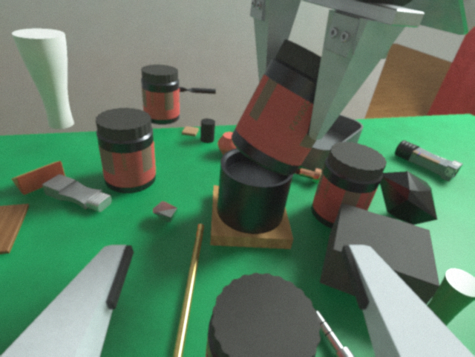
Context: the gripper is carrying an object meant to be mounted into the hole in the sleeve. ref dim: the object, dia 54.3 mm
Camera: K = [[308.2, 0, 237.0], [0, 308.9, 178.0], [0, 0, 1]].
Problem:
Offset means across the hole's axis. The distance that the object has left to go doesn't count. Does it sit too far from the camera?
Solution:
No.

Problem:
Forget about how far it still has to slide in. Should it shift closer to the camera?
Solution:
No

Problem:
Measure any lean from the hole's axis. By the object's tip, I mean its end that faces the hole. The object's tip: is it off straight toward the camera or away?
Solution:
Toward, by 13.5°.

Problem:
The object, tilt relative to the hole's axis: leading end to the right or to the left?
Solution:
left

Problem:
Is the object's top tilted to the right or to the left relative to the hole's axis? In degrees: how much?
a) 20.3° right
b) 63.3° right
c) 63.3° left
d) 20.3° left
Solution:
a
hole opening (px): (257, 164)
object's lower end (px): (262, 155)
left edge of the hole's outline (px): (225, 159)
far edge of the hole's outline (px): (260, 149)
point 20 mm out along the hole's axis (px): (260, 145)
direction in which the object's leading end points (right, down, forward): [-0.46, 0.81, 0.36]
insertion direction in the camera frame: [-0.10, 0.82, 0.57]
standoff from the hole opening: 31.1 mm
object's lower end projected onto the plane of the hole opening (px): (256, 189)
